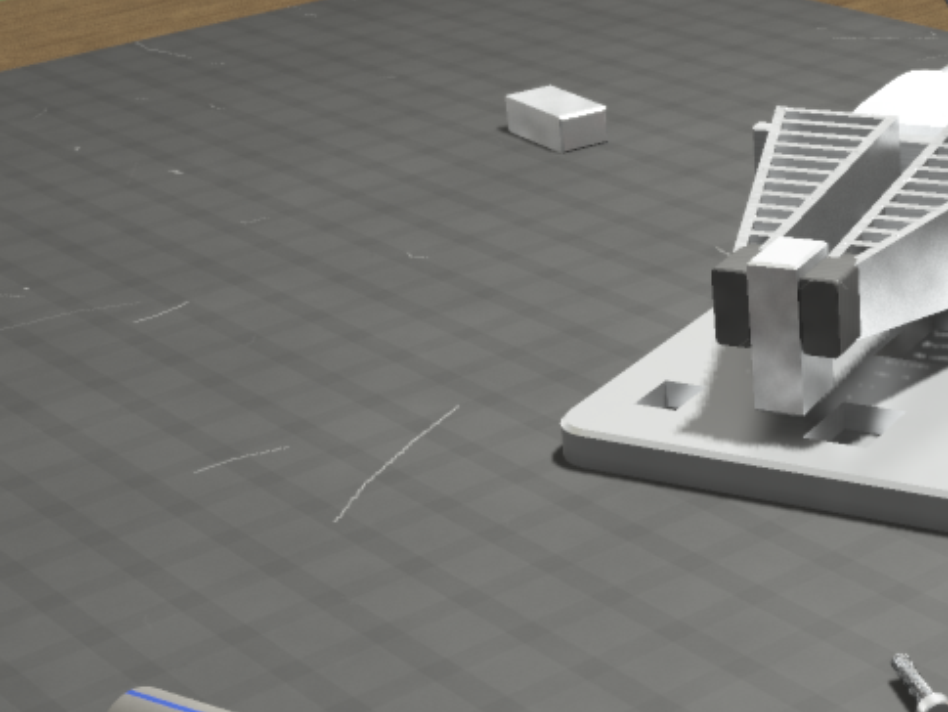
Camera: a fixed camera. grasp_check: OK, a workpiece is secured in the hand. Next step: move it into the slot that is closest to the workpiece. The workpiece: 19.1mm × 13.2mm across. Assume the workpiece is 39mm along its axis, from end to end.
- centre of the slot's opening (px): (854, 424)
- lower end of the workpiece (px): (794, 400)
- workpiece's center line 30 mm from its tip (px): (789, 287)
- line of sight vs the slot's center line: 66 degrees
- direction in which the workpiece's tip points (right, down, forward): [0.04, 0.89, 0.45]
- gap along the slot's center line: 0.3 cm
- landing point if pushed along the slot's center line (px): (795, 413)
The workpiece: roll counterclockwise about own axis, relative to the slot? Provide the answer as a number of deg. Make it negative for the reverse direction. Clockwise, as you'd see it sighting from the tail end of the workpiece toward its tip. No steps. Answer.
3
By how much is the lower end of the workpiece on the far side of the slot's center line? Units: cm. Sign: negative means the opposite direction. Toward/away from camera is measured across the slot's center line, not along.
0.9
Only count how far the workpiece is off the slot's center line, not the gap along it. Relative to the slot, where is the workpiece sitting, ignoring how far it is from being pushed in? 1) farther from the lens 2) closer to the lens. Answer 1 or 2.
1
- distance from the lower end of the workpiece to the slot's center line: 1.7 cm
